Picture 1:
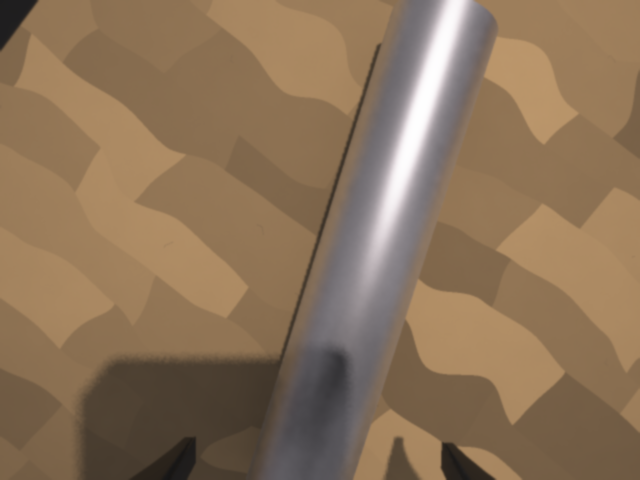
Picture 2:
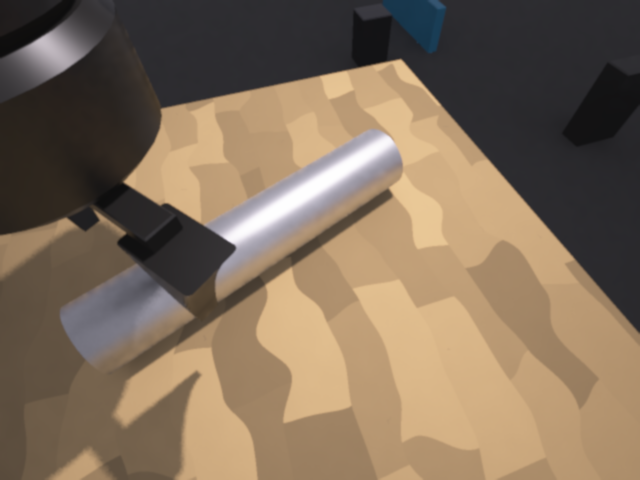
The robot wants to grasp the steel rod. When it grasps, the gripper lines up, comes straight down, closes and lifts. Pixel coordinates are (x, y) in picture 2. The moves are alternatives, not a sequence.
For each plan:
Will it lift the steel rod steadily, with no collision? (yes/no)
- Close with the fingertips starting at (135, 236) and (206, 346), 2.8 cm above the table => no
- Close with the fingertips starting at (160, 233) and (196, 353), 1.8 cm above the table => no
